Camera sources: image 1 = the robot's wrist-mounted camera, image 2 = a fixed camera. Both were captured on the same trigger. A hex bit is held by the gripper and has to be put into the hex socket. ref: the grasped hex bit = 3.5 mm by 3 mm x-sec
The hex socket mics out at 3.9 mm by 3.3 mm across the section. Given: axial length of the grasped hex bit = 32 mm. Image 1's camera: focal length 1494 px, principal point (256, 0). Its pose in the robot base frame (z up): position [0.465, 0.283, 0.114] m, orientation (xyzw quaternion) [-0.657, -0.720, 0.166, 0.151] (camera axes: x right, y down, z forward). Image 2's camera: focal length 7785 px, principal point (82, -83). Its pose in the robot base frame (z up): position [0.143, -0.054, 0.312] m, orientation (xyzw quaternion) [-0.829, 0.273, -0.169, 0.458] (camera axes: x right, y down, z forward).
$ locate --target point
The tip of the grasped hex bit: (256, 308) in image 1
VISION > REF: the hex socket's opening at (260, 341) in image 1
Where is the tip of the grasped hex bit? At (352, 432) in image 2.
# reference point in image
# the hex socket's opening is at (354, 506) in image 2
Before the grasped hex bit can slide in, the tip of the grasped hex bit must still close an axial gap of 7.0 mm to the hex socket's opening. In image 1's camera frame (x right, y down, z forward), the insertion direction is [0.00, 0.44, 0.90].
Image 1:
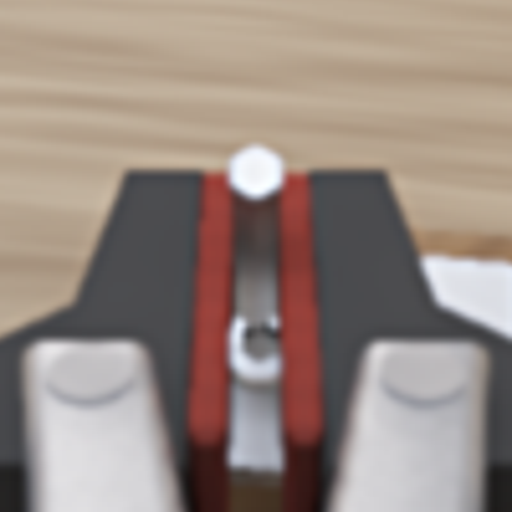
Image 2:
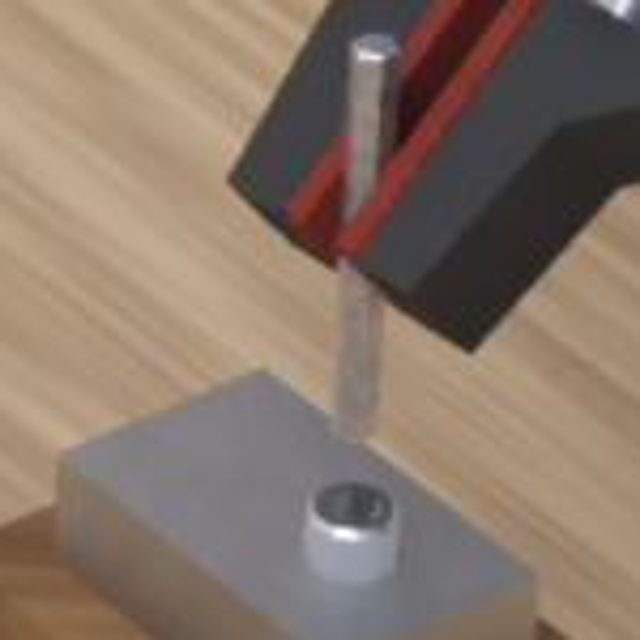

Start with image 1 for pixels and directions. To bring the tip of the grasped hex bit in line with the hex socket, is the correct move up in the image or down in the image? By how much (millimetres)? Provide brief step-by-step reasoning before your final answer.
Tip at (256, 308), hex socket at (260, 341)
Gap along the axis ≈ 7.0 mm
Pushed straight in, it lands at (256, 330)
Its miss has a component of 11.4 px up in the image
Scale that way ≈ 12.11 px/mm
Offset = 11.4 / 12.11 = 0.9 mm
Answer: 0.9 mm down
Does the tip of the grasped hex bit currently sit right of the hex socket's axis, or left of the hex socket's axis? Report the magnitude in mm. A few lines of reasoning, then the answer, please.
Tip at (256, 308), hex socket at (260, 341)
Gap along the axis ≈ 7.0 mm
Pushed straight in, it lands at (256, 330)
Its miss has a component of 4.1 px left
Scale that way ≈ 12.14 px/mm
Offset = 4.1 / 12.14 = 0.3 mm
Answer: 0.3 mm left
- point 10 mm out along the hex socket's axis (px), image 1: (260, 310)
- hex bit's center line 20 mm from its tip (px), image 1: (256, 232)
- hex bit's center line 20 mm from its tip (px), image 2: (367, 193)
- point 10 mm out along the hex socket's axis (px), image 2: (361, 390)
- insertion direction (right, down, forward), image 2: [-0.03, 0.85, 0.52]
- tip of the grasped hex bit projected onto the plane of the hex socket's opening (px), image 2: (347, 514)
